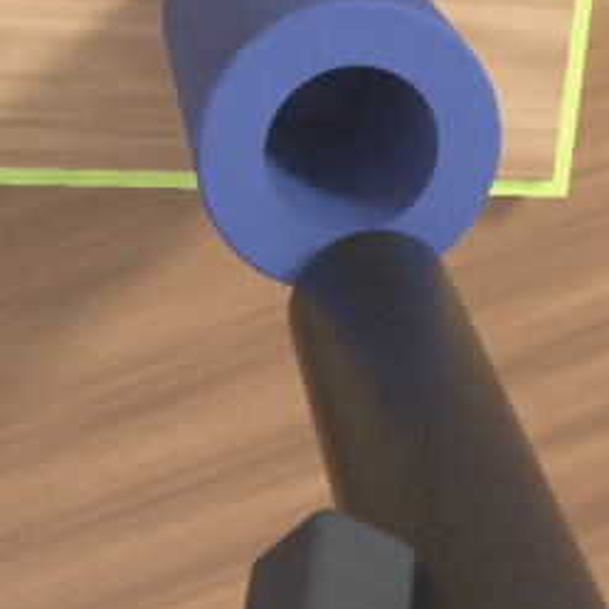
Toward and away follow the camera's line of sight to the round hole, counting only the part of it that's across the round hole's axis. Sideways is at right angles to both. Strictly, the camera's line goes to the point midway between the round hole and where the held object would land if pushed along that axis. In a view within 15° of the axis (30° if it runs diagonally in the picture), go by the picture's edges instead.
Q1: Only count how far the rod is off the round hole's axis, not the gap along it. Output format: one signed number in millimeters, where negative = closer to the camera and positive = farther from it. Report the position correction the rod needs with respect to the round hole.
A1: -13

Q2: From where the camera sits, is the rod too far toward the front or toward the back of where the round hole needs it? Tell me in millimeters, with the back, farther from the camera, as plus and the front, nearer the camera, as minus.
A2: +13 mm

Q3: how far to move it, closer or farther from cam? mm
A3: closer, 13 mm
